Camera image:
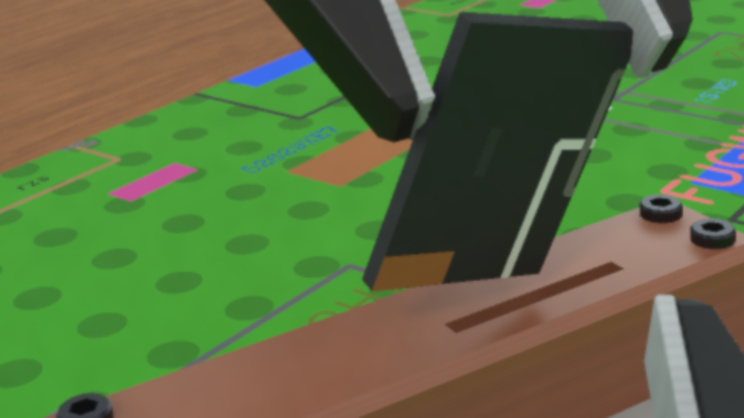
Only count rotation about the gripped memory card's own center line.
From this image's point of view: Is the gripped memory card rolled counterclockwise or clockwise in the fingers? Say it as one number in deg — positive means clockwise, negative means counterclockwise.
-11.3
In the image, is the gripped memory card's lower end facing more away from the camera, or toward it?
away
